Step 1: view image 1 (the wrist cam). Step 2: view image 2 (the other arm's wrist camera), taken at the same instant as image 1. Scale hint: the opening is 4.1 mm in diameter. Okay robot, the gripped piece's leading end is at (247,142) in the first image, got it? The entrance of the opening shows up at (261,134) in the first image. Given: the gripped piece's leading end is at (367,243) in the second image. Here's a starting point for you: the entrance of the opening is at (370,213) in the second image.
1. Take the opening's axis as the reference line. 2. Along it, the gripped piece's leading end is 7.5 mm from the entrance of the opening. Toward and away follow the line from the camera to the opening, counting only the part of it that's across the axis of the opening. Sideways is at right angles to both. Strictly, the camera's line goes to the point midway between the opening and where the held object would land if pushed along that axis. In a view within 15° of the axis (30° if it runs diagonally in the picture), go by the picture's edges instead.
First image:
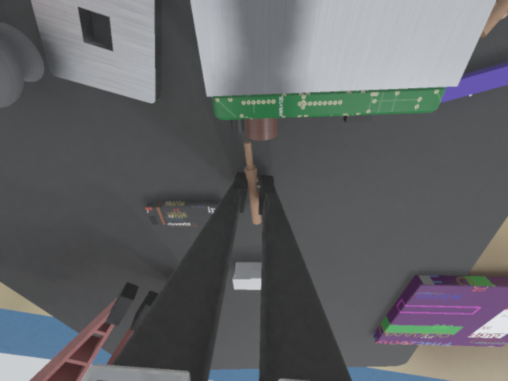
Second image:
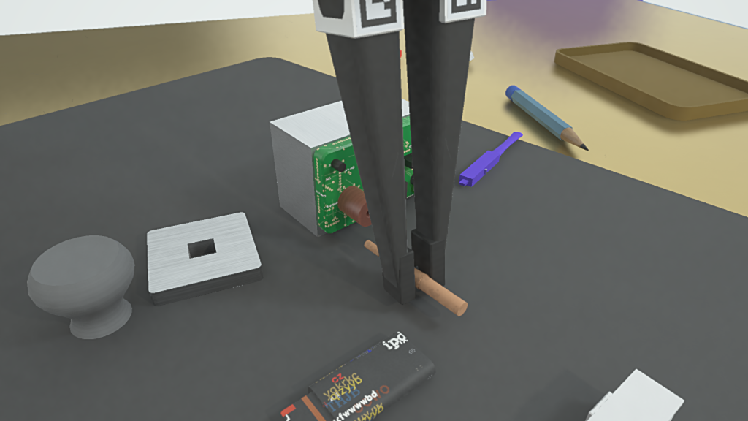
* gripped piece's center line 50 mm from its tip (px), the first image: (256,215)
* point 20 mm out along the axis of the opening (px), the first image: (263,172)
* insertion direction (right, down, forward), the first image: [-0.04, -0.79, -0.61]
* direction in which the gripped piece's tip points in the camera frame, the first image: [-0.09, -0.79, -0.61]
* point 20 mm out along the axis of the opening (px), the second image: (399,233)
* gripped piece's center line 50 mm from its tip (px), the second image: (451,302)
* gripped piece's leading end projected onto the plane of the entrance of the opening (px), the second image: (356,235)
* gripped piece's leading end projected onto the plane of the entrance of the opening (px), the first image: (246,128)
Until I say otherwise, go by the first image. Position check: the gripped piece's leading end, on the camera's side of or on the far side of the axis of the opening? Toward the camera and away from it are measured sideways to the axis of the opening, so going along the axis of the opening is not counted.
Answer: far side
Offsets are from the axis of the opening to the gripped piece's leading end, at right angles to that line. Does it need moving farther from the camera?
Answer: No.
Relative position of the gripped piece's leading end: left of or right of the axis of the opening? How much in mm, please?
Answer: left, 7.2 mm
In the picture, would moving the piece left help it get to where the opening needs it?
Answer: No
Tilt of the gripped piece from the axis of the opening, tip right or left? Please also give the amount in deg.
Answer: left, 2°
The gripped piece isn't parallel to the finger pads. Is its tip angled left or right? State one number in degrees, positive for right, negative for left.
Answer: -11
